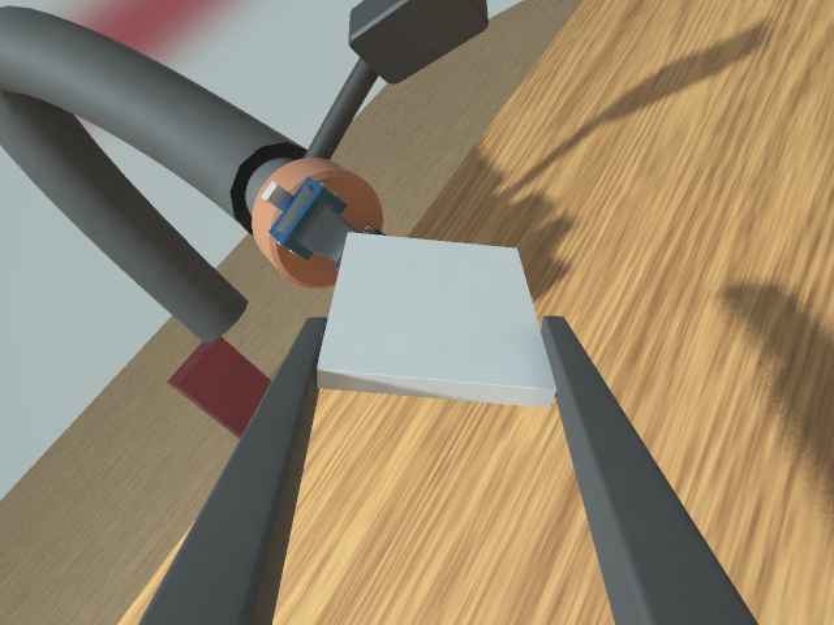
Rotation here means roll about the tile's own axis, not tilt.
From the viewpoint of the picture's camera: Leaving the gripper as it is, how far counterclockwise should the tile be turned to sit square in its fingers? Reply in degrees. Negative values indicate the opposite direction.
6.7

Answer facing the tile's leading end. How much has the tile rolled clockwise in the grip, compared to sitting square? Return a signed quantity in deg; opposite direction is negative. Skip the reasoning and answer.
-6.7

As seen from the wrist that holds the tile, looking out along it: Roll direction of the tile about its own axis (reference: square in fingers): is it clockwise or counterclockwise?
Clockwise

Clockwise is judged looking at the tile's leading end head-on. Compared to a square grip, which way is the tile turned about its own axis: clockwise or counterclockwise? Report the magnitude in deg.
Counterclockwise, 6.7 degrees
